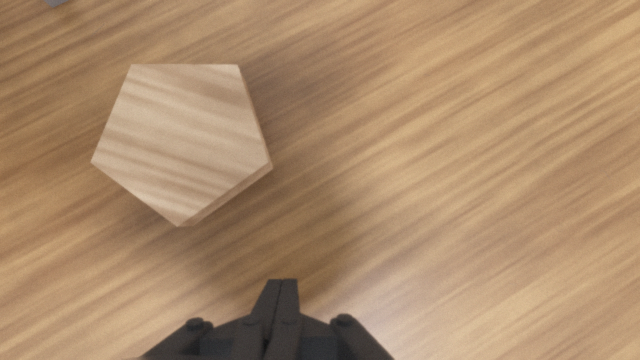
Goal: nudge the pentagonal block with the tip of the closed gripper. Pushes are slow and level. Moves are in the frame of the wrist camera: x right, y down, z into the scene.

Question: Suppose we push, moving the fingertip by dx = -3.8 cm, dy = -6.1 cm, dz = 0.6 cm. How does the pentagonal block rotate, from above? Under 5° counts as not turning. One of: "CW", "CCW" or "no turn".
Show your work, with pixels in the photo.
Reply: The push goes from (282, 299) to (193, 146).
In the photo, it goes mostly up.
The center of mass is at (189, 139).
The push's line passes through the center of mass.
Pushing up, through the center of mass, slides it with almost no turn.
Answer: no turn

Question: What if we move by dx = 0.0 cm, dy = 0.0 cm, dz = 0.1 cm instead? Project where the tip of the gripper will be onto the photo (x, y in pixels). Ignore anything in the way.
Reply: (283, 297)
